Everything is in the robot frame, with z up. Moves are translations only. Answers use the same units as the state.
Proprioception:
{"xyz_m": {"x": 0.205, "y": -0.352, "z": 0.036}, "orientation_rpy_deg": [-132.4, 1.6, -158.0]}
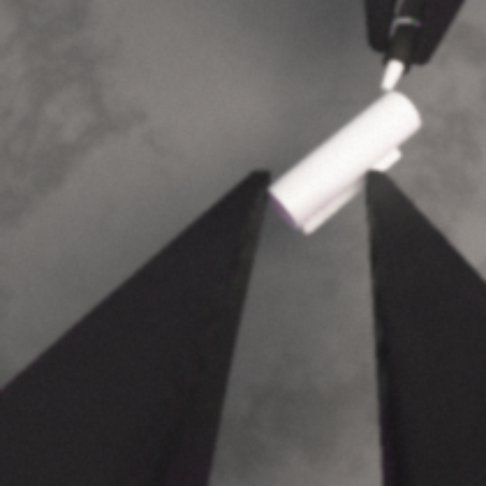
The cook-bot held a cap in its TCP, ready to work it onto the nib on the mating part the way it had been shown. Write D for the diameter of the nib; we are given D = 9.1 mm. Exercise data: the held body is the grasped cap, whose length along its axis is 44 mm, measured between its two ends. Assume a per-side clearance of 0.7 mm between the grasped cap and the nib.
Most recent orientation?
[-132.4, 1.6, -158.0]
